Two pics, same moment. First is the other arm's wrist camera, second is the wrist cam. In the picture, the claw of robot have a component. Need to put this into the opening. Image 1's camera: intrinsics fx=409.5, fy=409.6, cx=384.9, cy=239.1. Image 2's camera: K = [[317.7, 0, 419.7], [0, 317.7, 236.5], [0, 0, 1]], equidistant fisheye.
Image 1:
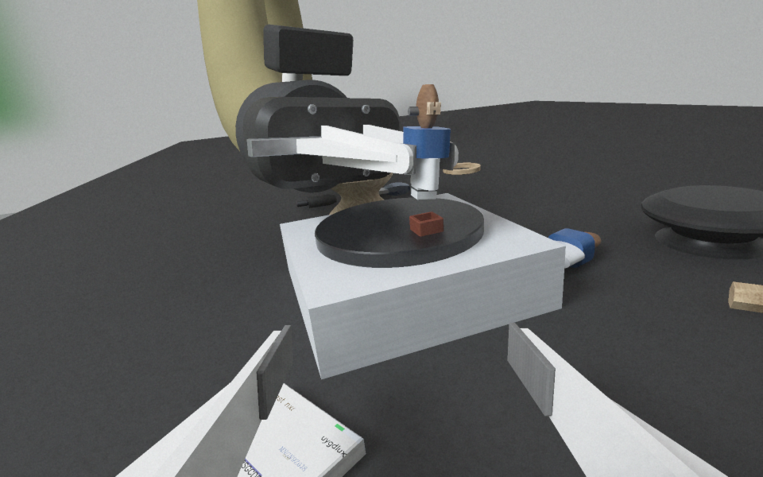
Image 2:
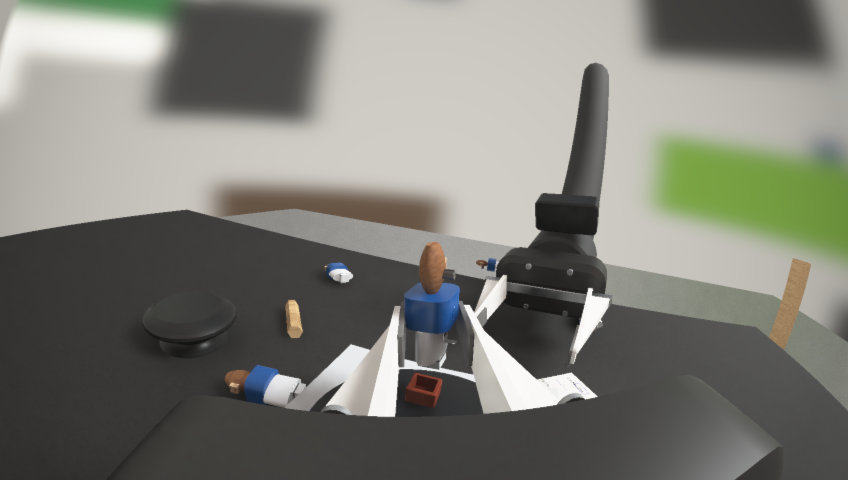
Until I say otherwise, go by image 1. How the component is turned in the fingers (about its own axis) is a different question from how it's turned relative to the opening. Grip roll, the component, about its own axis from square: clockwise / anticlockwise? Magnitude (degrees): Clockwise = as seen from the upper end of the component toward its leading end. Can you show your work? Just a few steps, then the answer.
Across its leading end, its midline runs from (414, 197) to (432, 196)
Square in the fingers, that would run from (416, 198) to (430, 196)
So it's rolled about 21° clockwise
So: 21° clockwise
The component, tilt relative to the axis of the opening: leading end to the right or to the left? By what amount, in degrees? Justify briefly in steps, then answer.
Leading end at (423, 197)
30 mm back along its center line: (426, 127)
If it were straight, that would be at (419, 128)
The difference has a component of 7.4 px to the right
At about 2.38 px/mm, that's 7.4 / 2.38 = 3.1 mm
Its upper end leans asin(3.1 / 30) = 6° that way, so its leading end points to the left
So: 6° left
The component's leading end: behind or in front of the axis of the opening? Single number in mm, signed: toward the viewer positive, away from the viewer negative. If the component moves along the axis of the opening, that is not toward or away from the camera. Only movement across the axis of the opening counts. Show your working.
Image 1: leading end at (423, 197), opening at (425, 216)
Image 2: leading end at (431, 362), opening at (424, 383)
Let g be the gap along the axis, d the offset away from image 1's camera, and s the offset to the right in image 1
s ≈ -0.6 mm
In image 1 it looks 8.8 mm out along the axis: 0.95 g + 0.31 d = 8.8
In image 2 it looks 8.6 mm out along the axis: 0.8 g - 0.51 d + 0.33 s = 8.6
Solving: g = 9.9 mm, d = -1.8 mm
So: 1.8
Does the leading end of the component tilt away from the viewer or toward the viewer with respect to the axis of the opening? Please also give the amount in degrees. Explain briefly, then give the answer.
If it were straight, the component would be seen about 75° from end-on
It's seen about 77° from end-on
Its upper end leans 77 - 75 = 2° away from the viewer, so its leading end points toward the viewer
So: 2° toward
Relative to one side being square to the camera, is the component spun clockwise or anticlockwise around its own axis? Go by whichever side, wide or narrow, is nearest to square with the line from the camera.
Anticlockwise
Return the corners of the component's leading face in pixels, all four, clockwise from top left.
(411, 195), (429, 194), (435, 198), (417, 199)
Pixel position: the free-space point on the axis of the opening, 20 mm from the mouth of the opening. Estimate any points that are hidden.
(423, 173)
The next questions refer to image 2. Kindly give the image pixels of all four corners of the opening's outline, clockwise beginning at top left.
(417, 374), (438, 379), (433, 392), (410, 387)
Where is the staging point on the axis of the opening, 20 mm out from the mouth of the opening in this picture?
(430, 341)
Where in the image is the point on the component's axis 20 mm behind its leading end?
(432, 316)
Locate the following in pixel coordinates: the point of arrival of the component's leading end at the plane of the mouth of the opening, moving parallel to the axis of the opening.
(429, 382)
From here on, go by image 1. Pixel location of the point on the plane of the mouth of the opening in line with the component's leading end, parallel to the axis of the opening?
(424, 218)
